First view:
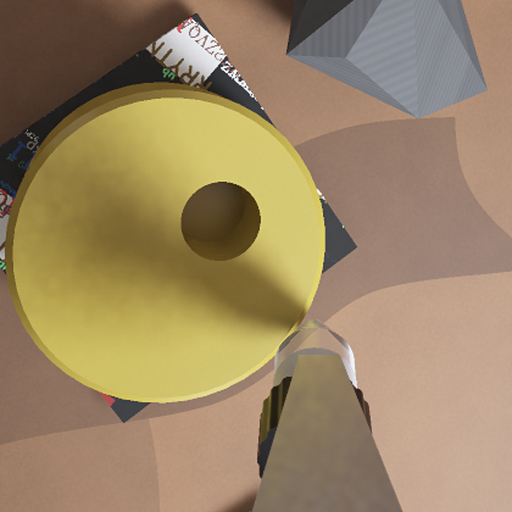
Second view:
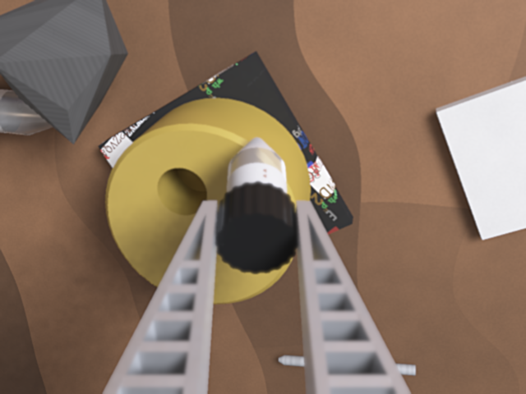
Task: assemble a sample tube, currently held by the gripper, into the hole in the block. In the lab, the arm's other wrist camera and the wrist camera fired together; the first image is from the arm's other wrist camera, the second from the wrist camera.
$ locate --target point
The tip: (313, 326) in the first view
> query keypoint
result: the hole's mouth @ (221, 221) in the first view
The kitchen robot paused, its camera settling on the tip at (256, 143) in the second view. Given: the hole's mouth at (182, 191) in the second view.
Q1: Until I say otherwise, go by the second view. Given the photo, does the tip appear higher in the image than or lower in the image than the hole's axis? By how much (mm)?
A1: Higher, 19.6 mm
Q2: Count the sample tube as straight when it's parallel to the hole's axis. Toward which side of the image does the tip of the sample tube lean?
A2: Left
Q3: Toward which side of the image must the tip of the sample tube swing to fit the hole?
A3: Right
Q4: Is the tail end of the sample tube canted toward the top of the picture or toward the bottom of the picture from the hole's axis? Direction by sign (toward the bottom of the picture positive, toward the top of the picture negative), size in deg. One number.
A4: 14
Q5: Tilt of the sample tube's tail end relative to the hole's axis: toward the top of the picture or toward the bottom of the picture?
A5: Down
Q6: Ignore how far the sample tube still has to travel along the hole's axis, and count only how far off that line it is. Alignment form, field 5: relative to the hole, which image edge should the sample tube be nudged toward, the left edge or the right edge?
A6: Left edge
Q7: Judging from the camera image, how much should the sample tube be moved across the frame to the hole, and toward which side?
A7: 26.0 mm toward the left
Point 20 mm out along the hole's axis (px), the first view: (235, 241)
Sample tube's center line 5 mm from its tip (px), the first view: (313, 338)
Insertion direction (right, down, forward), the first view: [-0.24, -0.08, 0.97]
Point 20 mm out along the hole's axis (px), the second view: (161, 217)
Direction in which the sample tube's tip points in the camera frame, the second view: [0.00, -0.61, 0.79]
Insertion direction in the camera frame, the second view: [0.20, -0.40, 0.89]
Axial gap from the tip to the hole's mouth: 0.8 mm
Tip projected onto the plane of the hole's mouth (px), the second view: (257, 142)
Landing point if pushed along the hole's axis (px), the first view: (312, 325)
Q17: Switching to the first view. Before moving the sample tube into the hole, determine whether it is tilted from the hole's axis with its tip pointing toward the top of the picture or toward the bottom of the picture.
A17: Up
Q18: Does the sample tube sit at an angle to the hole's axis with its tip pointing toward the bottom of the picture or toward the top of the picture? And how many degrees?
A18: Up, 12 deg
